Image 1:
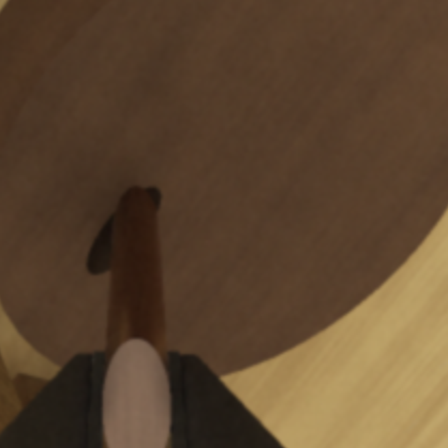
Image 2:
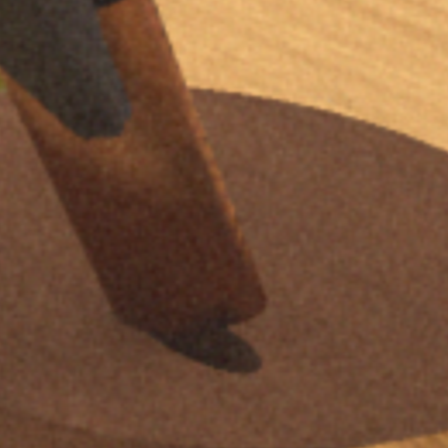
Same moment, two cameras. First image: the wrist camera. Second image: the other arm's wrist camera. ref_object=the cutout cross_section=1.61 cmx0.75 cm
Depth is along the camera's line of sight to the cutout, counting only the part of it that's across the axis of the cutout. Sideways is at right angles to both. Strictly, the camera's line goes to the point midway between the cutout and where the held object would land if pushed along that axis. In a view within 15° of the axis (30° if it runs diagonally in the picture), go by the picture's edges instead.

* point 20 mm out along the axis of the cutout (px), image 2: [218, 142]
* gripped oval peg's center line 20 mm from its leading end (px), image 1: [136, 309]
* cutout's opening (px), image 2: [194, 335]
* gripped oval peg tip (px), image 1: [136, 237]
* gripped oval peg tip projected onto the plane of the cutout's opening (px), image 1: [128, 225]
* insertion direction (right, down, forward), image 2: [-0.10, 0.88, 0.47]
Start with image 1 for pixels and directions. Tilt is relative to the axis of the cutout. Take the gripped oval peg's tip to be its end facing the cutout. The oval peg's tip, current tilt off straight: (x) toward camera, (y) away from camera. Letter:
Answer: y
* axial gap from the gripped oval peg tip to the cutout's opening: 0.27 cm
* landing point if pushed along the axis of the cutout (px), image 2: [186, 331]
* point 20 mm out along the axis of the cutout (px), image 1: [188, 333]
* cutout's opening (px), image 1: [123, 231]
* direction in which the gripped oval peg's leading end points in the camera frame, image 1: [0.04, -0.24, 0.97]
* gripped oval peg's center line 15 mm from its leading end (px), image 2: [143, 199]
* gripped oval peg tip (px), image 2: [189, 306]
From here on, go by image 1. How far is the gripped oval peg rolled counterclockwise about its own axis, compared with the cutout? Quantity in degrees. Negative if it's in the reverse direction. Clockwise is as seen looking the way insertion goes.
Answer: 34
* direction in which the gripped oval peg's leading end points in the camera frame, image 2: [0.28, 0.63, 0.72]
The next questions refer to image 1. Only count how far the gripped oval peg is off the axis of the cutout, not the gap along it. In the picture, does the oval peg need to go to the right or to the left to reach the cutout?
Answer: It needs to go to the left.
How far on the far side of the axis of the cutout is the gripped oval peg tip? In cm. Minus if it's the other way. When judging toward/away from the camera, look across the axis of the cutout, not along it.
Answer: -0.05
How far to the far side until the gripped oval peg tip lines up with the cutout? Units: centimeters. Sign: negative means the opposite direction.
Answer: 0.05
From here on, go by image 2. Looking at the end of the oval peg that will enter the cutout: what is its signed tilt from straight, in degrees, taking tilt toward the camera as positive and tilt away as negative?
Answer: -23°
